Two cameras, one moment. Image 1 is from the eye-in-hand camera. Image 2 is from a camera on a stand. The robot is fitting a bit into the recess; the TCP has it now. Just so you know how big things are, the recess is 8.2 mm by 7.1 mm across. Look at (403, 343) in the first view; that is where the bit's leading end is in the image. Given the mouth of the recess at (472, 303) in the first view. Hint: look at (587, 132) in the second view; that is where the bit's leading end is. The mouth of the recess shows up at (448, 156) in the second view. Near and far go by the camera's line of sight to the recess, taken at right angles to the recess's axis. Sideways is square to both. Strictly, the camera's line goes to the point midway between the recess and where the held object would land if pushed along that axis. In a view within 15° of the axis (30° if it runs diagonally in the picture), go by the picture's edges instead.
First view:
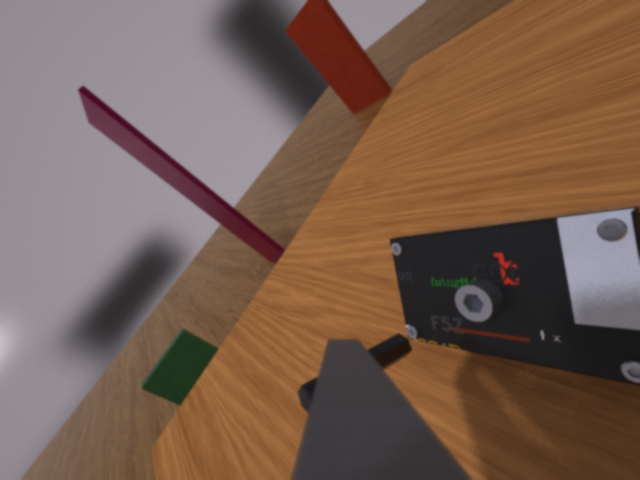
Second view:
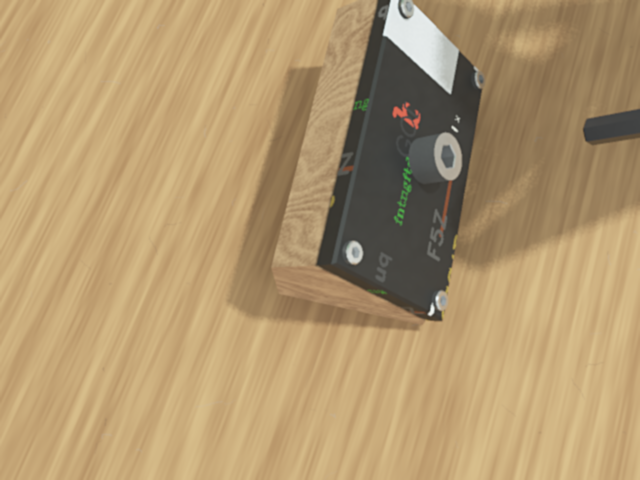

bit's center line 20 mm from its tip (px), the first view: (358, 369)
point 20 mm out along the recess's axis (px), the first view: (445, 319)
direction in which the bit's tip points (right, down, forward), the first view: [0.79, -0.17, 0.59]
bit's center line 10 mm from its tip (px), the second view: (626, 125)
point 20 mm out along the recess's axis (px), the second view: (505, 146)
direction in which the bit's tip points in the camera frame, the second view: [-0.71, 0.06, 0.70]
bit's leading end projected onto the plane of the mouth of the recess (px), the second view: (448, 156)
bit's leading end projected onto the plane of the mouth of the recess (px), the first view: (473, 303)

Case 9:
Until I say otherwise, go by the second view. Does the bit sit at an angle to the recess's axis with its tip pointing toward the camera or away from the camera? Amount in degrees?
0°

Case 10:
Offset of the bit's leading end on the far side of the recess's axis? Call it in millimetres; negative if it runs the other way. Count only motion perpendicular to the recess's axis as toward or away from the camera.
0.2

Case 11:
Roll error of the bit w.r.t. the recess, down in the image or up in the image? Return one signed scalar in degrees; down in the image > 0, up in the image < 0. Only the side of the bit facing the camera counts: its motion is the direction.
-18
